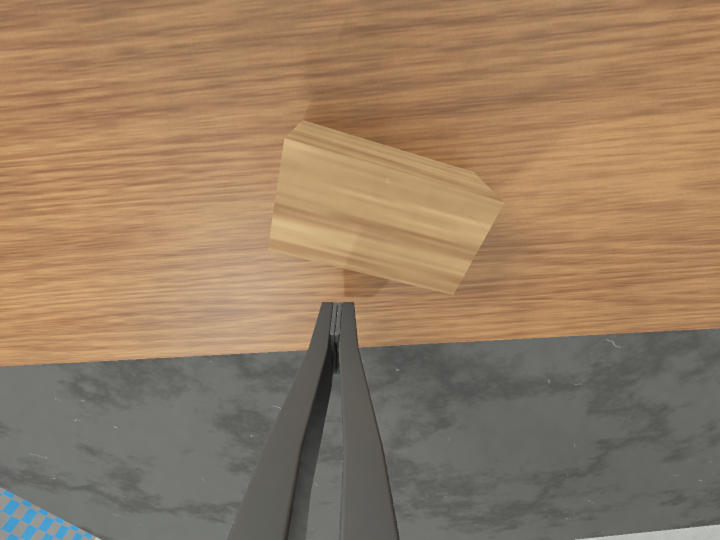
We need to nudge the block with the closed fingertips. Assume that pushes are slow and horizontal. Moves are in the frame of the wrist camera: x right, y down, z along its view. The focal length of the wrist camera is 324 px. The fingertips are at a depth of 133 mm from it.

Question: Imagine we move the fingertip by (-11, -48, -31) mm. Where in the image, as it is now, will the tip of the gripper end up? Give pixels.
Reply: (298, 185)

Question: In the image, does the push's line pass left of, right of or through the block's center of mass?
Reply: Left of it

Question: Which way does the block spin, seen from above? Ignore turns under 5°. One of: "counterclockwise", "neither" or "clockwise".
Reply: clockwise
